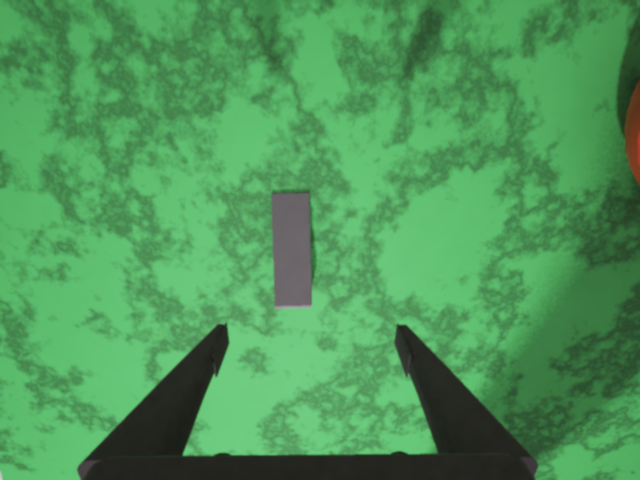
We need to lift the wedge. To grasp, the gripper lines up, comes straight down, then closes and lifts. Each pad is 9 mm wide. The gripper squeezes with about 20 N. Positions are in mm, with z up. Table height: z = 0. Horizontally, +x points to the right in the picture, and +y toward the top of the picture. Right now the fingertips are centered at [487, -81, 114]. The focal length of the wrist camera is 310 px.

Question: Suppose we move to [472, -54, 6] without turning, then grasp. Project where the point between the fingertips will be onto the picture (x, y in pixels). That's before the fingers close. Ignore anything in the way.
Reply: [290, 192]

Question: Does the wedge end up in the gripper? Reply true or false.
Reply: false
